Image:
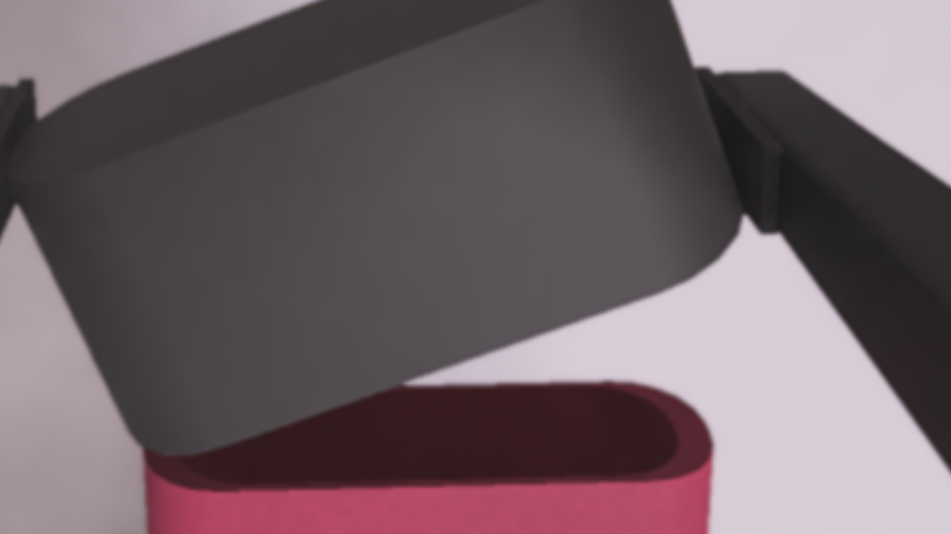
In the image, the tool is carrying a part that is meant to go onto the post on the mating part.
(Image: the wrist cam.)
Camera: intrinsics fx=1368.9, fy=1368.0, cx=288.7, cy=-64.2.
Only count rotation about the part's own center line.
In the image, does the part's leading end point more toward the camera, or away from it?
away
